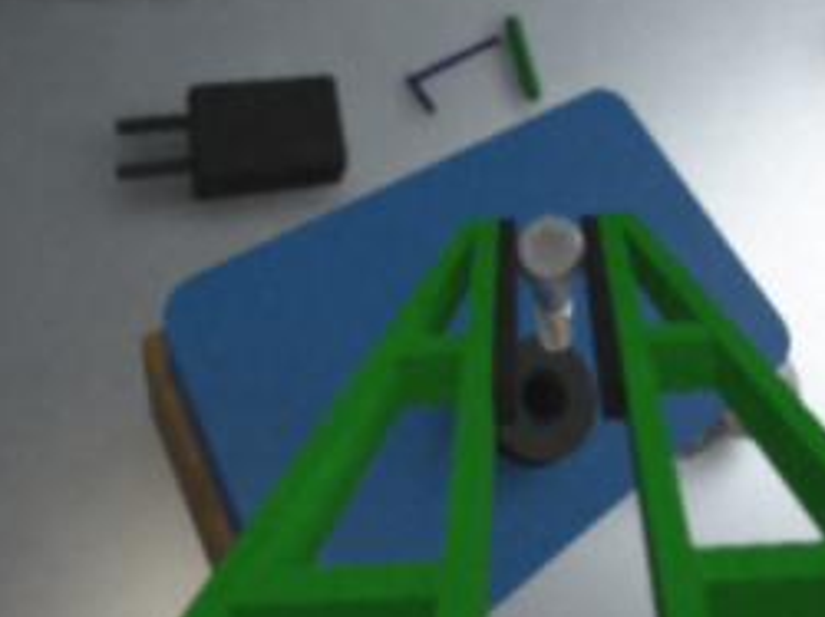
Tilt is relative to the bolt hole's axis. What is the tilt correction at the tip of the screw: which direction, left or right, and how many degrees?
Left, 19.9°
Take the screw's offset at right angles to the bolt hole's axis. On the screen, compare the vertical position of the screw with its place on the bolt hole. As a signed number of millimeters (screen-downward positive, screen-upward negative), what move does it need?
+4.7 mm
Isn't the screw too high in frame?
Yes
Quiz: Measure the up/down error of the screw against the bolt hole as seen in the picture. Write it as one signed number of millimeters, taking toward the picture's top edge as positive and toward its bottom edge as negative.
+4.7 mm
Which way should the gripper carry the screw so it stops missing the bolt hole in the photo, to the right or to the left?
It should carry it to the right.
